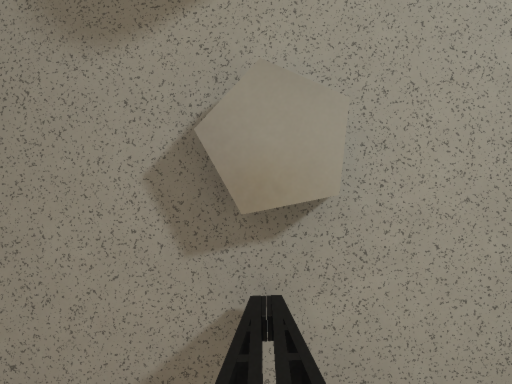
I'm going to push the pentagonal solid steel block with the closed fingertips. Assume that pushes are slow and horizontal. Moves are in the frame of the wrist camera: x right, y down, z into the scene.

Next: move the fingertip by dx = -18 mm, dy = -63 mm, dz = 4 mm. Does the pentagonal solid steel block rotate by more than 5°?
Yes.

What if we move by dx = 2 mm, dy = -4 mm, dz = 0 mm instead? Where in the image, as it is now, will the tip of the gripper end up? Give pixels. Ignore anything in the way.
(271, 297)
